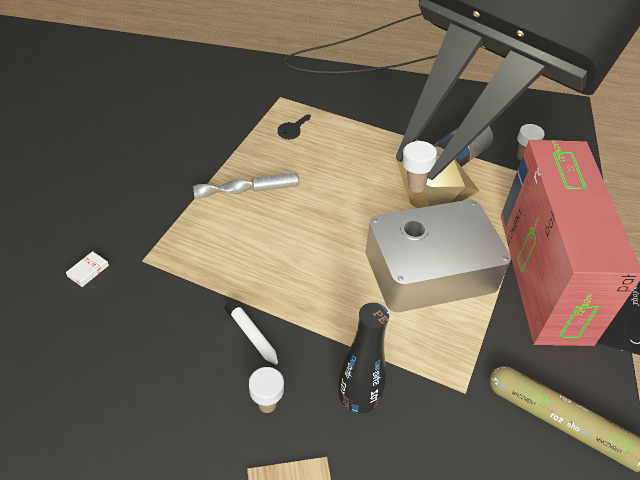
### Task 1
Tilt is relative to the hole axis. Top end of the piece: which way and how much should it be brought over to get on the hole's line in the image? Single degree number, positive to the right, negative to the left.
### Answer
5.6°

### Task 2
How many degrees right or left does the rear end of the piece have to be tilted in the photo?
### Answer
5.6° right.

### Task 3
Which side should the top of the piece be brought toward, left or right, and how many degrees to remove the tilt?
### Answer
Right, 5.6°

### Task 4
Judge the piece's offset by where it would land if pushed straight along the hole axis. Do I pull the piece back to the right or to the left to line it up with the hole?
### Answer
right

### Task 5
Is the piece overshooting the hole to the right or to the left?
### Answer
left

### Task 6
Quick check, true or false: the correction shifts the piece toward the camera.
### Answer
False

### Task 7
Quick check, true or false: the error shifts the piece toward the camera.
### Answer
True
